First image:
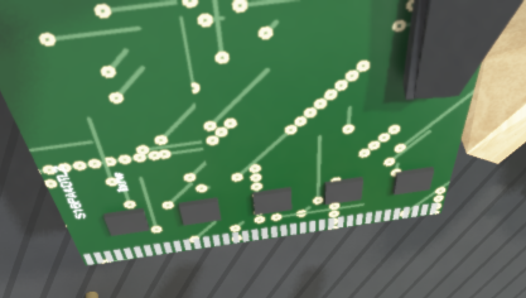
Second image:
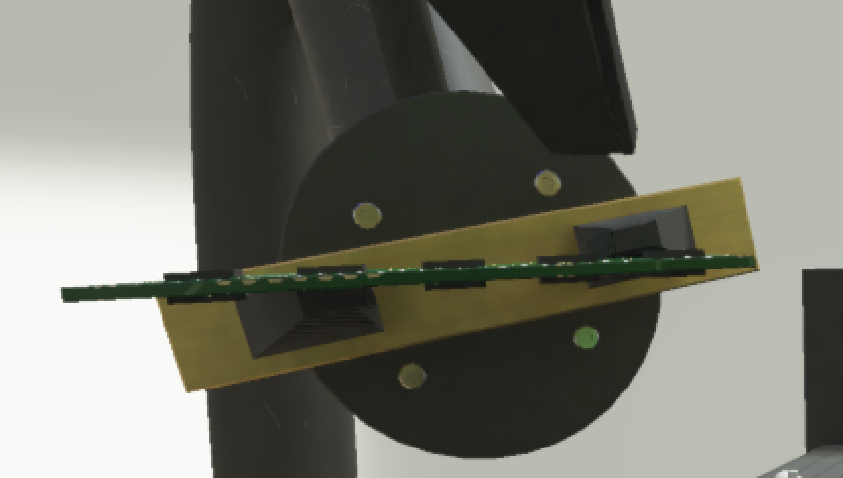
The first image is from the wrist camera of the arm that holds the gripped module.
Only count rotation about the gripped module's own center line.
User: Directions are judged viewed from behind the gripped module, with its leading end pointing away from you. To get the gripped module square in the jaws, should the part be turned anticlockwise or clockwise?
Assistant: Clockwise
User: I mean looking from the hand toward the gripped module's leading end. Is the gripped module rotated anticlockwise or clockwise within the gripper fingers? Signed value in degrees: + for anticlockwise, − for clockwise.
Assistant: 9
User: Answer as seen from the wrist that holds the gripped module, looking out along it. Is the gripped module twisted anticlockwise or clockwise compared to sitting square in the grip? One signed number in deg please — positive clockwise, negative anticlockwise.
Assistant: -9
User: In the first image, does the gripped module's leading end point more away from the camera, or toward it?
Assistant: Away
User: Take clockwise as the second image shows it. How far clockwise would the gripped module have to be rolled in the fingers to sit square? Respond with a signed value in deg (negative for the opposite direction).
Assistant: -9
